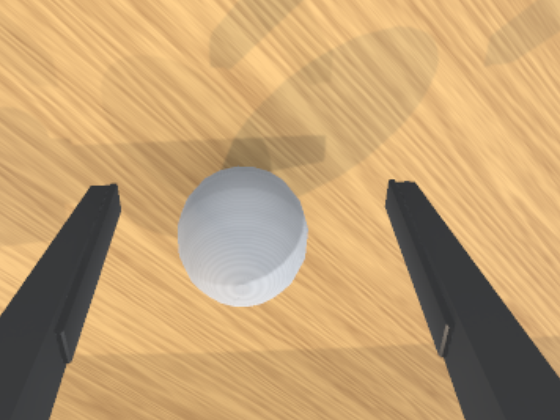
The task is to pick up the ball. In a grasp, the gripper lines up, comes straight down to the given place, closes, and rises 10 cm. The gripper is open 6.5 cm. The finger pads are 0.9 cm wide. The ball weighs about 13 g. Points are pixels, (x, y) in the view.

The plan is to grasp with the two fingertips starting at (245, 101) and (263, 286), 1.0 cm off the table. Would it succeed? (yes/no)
yes
